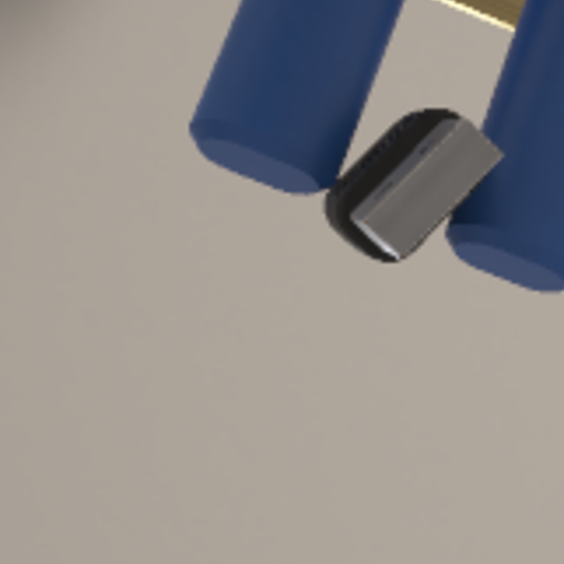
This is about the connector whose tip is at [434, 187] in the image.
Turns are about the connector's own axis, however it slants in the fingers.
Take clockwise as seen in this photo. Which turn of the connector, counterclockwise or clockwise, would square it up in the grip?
Counterclockwise
